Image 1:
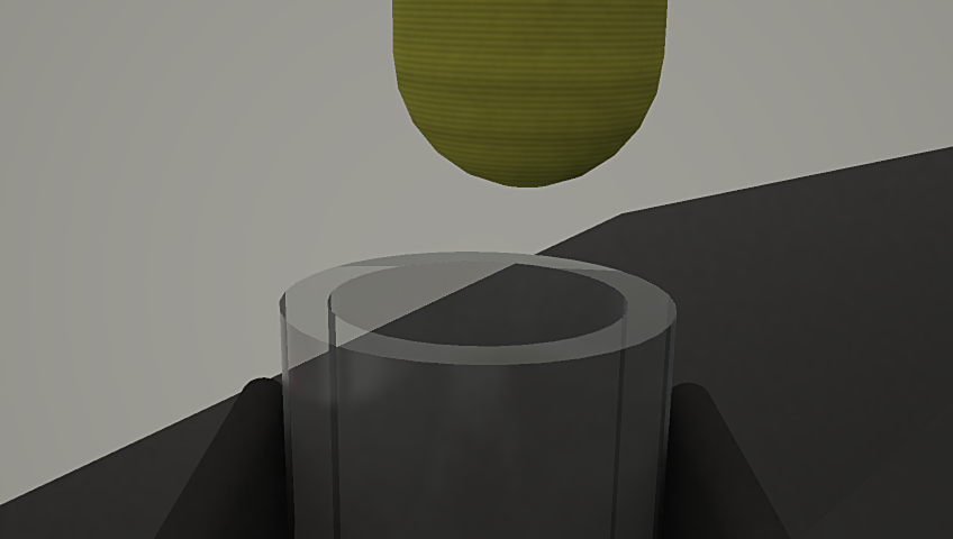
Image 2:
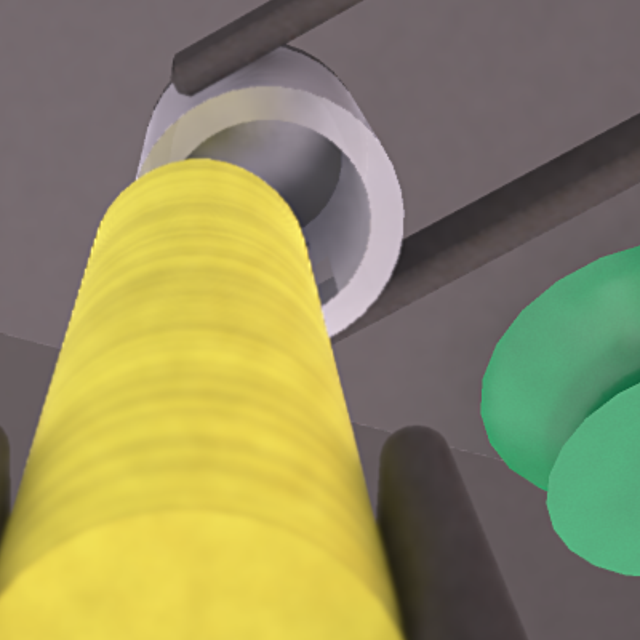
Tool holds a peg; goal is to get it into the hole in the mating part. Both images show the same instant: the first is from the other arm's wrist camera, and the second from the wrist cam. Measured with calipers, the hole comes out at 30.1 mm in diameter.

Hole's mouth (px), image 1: (478, 297)
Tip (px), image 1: (524, 183)
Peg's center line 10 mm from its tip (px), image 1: (527, 87)
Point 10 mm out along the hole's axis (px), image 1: (479, 200)
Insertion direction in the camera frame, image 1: [-0.02, 0.96, 0.27]
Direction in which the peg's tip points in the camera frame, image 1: [-0.02, 0.96, 0.27]
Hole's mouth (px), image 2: (266, 223)
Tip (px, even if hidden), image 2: (200, 240)
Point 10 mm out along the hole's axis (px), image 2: (269, 240)
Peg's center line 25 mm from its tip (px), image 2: (198, 291)
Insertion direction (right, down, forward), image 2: [0.00, -0.28, 0.96]
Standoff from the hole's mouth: 10.4 mm
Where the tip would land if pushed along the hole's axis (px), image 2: (200, 222)
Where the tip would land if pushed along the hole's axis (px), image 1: (521, 277)
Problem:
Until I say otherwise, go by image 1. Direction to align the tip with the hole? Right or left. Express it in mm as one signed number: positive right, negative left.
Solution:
-4.5
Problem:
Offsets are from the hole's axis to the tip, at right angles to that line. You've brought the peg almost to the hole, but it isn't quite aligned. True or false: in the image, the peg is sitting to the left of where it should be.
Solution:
False
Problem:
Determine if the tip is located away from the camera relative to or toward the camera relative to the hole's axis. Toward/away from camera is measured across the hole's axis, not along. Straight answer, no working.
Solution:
Away
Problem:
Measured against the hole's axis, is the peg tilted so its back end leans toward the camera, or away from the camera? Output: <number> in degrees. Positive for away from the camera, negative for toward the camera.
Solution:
0.0
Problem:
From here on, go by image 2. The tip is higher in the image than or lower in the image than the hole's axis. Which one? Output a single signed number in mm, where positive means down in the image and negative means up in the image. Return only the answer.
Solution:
-0.1
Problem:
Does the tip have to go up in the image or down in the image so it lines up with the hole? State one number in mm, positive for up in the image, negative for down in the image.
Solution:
-0.1
